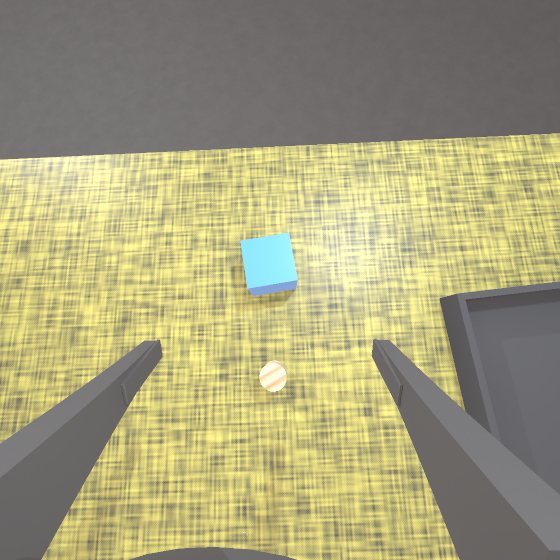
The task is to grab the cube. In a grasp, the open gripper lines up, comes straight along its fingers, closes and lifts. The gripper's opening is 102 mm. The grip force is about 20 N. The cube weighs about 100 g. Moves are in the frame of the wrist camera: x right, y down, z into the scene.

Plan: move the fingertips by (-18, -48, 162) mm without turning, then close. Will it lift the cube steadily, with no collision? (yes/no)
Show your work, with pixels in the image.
Open fingertips: (208, 265) and (305, 264)
Their height above the table: 25 mm
Way in: clear.
The fingers overlap it by 30 mm from their tips.
Width at the pads: 48 mm
Once gripped, the pads press on it head-on.
Weight: about 100 g
Center of mass: (269, 266)
The pads can hold that.
Answer: yes

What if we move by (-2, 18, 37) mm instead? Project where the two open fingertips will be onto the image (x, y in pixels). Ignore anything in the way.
(183, 362) and (349, 362)
